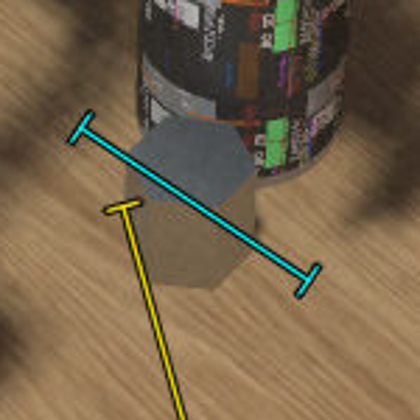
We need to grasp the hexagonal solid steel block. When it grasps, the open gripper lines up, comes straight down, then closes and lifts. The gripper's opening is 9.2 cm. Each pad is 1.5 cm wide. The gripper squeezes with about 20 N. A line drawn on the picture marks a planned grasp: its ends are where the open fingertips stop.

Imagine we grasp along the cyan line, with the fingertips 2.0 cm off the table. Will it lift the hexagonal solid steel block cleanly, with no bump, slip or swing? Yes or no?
Yes
